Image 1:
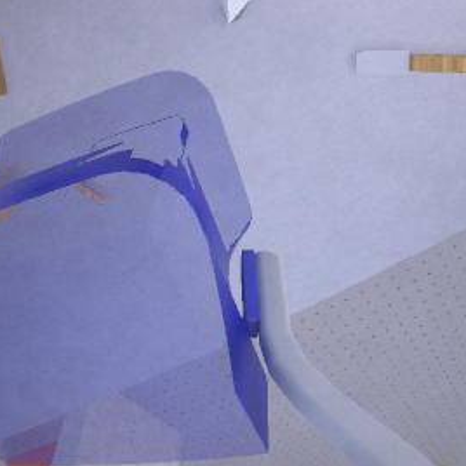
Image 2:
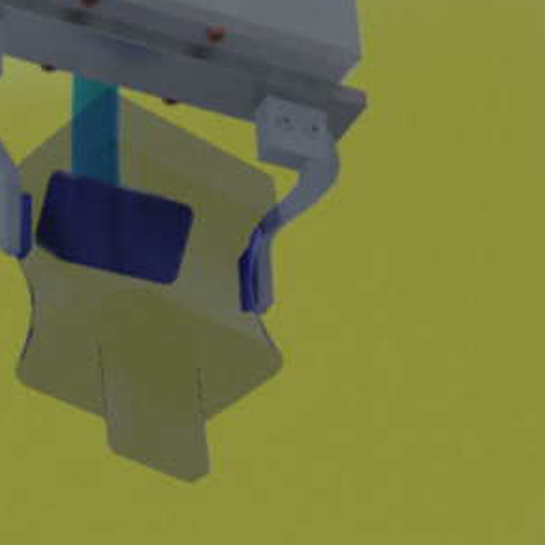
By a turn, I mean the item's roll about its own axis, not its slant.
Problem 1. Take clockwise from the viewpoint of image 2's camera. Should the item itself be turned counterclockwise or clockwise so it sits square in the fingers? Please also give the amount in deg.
18° counterclockwise

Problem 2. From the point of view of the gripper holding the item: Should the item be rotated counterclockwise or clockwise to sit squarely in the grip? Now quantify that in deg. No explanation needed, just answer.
18° clockwise
